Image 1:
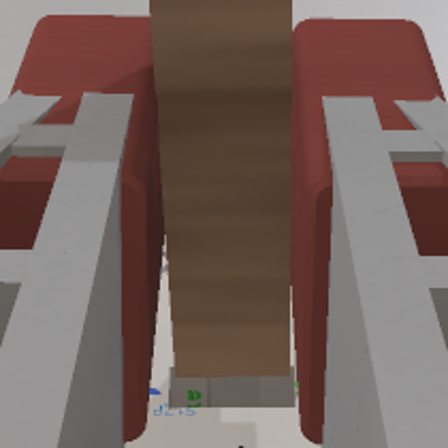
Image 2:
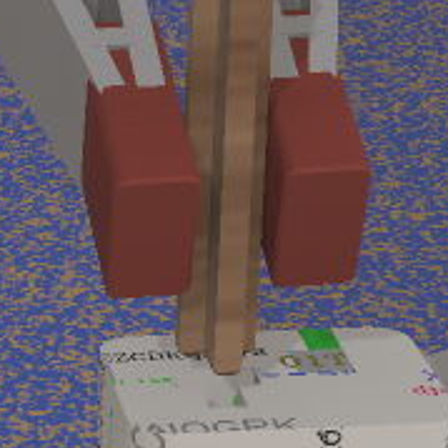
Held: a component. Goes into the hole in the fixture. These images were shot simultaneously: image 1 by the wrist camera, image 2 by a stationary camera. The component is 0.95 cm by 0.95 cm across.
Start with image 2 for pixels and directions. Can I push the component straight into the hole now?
Not yet. Shift the component 0.6 mm towards the camera. Then push it straight in.
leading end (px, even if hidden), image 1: (233, 336)
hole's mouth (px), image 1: (232, 356)
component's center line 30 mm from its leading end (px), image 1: (225, 75)
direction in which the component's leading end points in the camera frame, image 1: [0.02, 0.76, 0.65]
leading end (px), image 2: (219, 361)
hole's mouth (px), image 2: (220, 389)
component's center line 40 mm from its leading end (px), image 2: (234, 51)
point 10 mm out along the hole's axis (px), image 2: (223, 315)
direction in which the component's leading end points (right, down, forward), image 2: [0.01, 0.91, 0.41]
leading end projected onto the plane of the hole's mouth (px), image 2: (218, 387)
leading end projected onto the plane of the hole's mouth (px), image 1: (233, 362)
